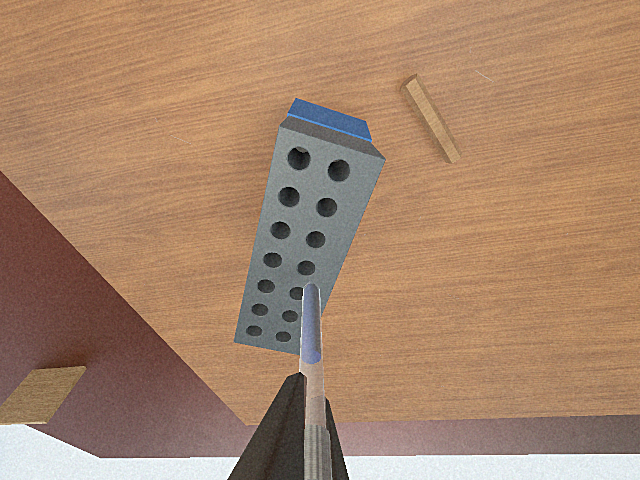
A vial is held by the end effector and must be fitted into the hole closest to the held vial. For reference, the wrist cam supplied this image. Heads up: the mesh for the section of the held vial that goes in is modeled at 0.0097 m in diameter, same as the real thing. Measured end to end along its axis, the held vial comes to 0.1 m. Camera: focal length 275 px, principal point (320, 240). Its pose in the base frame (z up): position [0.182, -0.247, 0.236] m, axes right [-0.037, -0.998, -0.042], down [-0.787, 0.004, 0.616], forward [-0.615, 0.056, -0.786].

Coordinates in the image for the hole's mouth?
(306, 268)
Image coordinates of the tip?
(311, 281)
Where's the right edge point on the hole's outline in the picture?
(315, 269)
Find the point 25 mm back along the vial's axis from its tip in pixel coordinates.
(311, 309)
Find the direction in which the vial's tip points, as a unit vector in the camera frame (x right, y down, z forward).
[-0.03, -0.44, 0.90]
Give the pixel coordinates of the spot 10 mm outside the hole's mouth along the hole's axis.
(305, 278)
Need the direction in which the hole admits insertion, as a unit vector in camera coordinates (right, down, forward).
[0.00, -0.49, 0.87]
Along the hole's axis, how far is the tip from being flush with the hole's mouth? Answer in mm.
11.2 mm
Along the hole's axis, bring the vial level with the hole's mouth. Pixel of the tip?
(311, 270)
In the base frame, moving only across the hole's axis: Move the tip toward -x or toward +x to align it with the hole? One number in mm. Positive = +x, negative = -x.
1.7
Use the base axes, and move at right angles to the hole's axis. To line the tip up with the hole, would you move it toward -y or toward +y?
+y
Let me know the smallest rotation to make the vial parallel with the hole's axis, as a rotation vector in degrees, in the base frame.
[-1, -3, 0]
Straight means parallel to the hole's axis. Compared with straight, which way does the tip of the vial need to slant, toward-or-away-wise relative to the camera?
Toward the camera
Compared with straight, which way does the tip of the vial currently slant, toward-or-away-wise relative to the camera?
Away from the camera
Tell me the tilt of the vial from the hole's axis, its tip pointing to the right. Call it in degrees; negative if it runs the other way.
-1
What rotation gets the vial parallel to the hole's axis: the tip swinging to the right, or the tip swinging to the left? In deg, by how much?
Right, 1°
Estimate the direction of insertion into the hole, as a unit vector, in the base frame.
[-0.15, 0.05, -0.99]
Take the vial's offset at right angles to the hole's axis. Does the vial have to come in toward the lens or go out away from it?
in
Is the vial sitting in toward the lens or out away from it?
out
